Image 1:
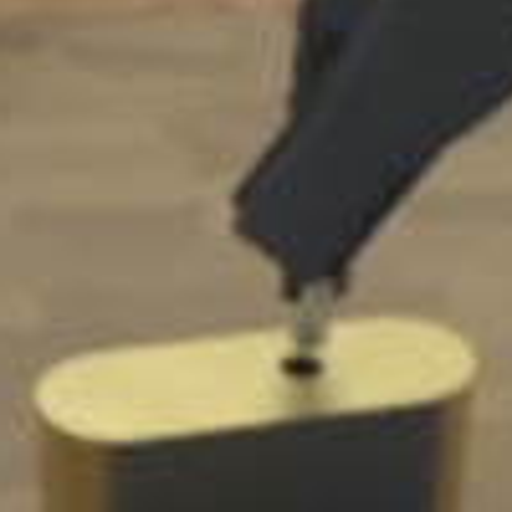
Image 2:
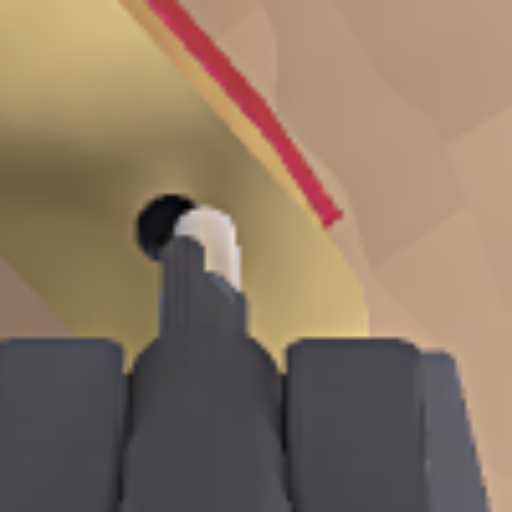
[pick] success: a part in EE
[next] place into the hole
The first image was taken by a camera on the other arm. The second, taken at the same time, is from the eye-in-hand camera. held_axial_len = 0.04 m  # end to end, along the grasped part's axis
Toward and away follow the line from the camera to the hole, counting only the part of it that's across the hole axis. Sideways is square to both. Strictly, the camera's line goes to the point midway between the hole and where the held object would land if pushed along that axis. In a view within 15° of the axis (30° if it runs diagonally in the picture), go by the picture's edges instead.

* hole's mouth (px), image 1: [301, 366]
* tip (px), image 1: [308, 337]
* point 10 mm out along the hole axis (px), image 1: [305, 278]
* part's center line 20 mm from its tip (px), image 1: [326, 180]
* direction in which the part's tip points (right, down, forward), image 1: [-0.02, 0.65, 0.76]
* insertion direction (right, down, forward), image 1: [0.02, 0.79, 0.61]
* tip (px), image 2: [204, 236]
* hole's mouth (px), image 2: [170, 229]
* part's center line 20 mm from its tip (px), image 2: [204, 393]
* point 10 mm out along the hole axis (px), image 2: [193, 281]
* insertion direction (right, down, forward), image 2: [-0.16, -0.08, 0.98]
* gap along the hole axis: 2 mm
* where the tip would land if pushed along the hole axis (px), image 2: [199, 225]
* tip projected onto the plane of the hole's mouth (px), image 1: [307, 356]
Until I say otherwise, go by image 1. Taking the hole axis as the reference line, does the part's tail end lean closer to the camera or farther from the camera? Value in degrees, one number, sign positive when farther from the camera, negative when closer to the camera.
-11
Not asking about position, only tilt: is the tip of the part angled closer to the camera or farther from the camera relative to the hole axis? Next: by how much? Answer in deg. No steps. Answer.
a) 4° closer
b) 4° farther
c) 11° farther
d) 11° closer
c
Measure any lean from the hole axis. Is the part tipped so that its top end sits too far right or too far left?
right
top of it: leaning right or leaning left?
right
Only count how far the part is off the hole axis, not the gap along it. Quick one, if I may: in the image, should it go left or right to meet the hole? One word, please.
left
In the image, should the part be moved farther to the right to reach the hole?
No
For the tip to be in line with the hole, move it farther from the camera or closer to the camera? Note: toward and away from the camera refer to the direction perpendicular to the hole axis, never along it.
closer
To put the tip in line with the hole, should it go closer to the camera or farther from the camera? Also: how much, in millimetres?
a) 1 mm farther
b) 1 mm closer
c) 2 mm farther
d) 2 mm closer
d
